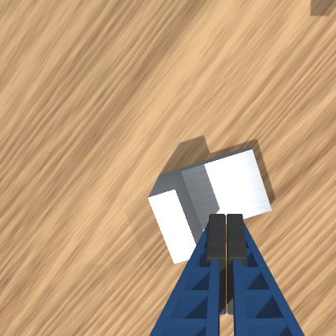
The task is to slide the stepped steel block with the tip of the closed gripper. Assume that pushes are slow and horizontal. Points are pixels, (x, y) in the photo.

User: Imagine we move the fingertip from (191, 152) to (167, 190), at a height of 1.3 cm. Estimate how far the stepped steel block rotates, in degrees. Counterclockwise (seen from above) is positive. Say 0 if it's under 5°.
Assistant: 35
